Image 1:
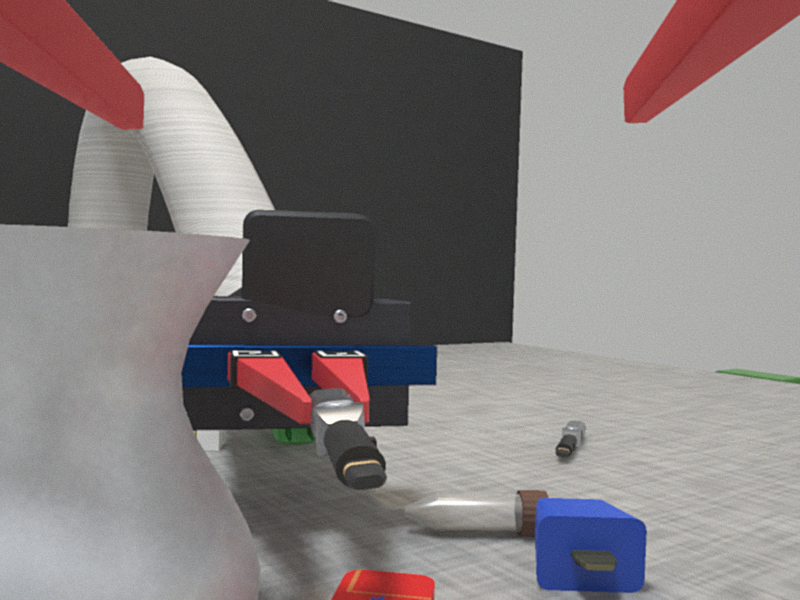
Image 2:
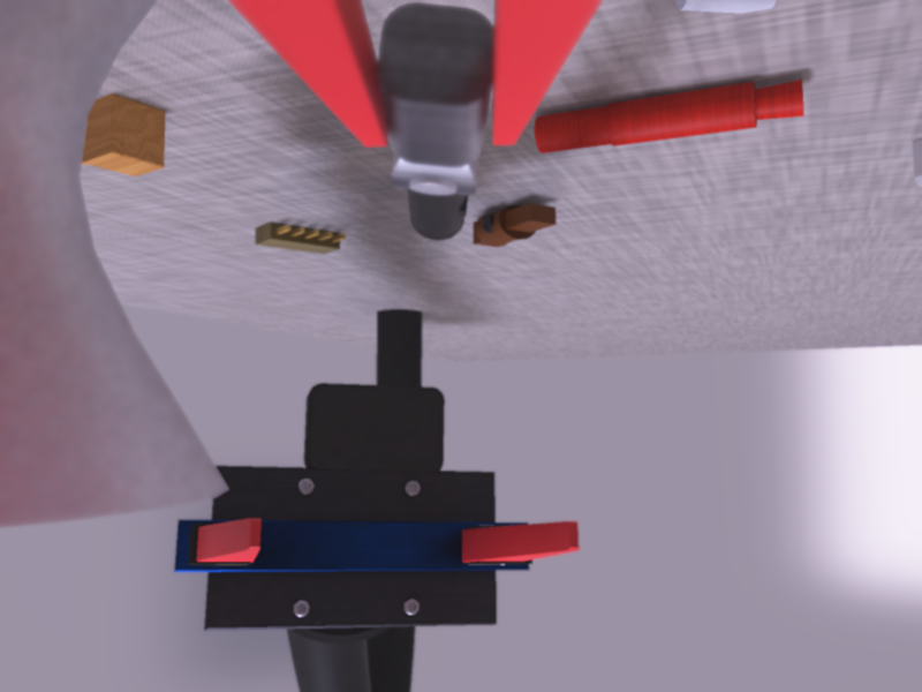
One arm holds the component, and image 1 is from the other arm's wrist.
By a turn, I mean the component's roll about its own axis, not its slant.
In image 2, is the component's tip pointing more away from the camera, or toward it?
away
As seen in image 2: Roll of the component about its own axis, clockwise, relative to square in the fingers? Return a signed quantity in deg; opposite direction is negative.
6
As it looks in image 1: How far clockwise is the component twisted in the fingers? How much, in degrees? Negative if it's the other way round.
-6
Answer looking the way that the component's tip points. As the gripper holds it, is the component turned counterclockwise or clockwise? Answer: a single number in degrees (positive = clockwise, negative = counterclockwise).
6
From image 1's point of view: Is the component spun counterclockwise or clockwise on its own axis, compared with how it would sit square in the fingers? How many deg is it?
counterclockwise, 6 degrees
